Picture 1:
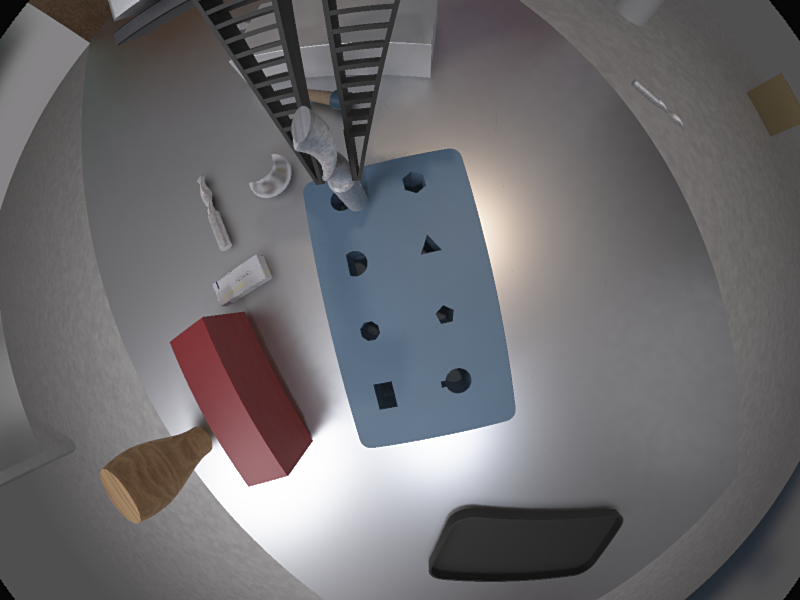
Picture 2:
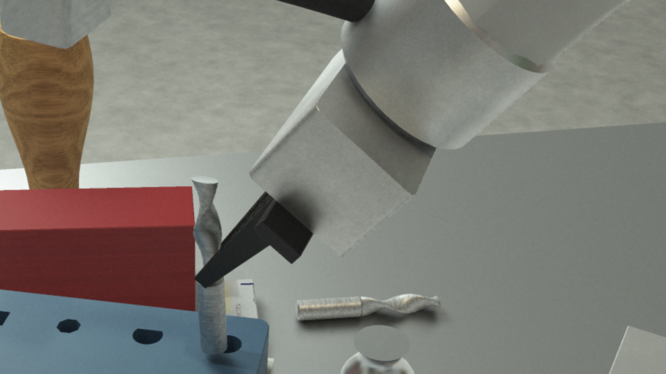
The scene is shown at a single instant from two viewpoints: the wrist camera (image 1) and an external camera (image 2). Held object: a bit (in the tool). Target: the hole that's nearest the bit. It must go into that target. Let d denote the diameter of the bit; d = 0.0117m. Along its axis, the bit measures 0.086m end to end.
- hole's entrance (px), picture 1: (341, 199)
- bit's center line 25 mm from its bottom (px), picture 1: (347, 187)
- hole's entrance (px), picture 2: (227, 344)
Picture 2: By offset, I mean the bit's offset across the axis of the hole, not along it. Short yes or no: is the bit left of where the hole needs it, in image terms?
Yes
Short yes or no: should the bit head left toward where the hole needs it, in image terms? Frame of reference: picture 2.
No
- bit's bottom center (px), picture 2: (214, 348)
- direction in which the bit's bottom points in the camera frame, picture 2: [-0.01, 0.86, 0.50]
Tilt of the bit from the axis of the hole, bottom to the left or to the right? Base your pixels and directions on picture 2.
right
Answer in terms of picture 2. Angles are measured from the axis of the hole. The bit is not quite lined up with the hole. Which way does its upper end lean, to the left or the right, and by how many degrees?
To the left, 3.0°
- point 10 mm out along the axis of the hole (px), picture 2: (227, 326)
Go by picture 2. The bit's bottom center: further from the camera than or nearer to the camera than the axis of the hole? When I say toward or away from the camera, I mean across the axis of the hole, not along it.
nearer
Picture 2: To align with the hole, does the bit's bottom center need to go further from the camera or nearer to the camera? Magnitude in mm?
8 mm further
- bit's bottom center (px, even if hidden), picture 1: (357, 201)
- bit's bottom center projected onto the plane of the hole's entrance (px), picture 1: (358, 203)
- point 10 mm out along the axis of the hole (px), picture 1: (337, 194)
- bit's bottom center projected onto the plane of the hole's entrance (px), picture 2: (214, 355)
